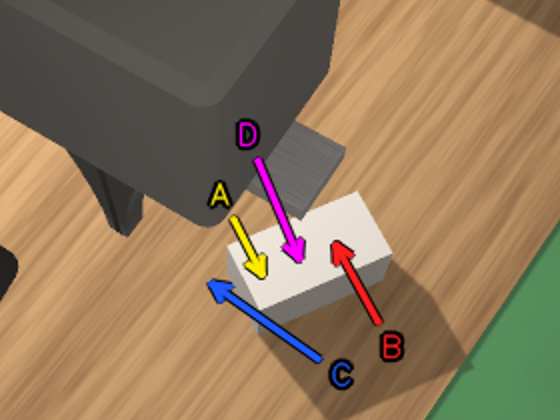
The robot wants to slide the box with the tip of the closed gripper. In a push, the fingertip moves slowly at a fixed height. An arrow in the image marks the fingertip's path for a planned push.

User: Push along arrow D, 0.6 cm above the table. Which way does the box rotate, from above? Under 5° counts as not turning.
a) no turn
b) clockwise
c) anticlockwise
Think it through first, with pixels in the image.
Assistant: The push goes from [257, 160] to [299, 258].
In the image, it goes mostly down.
The center of mass is at [307, 263]. Projected to the push's height, it's at [305, 271].
The push's line passes through the center of mass.
Pushing down, through the center of mass, slides it with almost no turn.
Answer: a
